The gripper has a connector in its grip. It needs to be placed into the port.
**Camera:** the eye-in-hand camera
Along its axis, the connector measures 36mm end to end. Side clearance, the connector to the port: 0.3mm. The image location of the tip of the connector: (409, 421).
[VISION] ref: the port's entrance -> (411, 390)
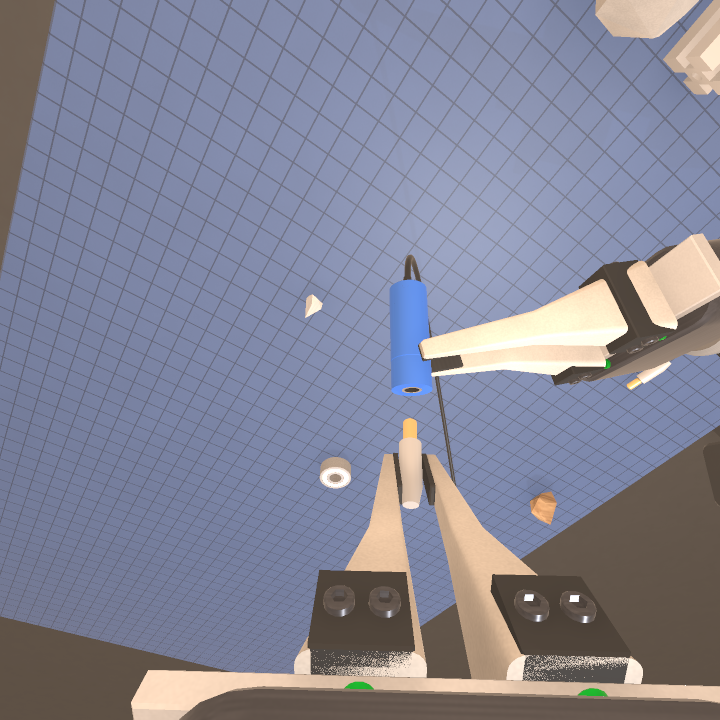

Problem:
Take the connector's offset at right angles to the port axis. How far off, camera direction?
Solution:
6 mm too far from the camera.
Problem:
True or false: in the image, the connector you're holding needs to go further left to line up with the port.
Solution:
False
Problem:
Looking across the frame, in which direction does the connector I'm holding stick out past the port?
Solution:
To the left.
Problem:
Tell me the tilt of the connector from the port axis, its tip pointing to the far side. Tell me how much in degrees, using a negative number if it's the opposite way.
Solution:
+23
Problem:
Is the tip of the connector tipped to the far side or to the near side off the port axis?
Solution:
far side
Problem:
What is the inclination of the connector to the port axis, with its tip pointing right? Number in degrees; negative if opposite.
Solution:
+1
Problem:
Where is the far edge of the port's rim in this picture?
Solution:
(411, 392)
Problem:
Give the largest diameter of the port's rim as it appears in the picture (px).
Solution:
15 px
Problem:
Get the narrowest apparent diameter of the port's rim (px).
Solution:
4 px
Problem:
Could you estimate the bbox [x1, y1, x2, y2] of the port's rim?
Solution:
[404, 387, 419, 392]
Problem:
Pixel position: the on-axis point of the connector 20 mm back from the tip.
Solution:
(410, 464)
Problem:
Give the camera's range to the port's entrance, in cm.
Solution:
17.0 cm
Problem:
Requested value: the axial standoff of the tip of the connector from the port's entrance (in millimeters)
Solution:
11 mm
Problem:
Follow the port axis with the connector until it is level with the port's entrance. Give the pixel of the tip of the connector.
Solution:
(408, 394)
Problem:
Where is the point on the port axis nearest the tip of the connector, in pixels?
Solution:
(412, 417)
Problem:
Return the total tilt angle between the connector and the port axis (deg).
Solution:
23°
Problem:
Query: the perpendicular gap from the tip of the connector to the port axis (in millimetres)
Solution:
7 mm
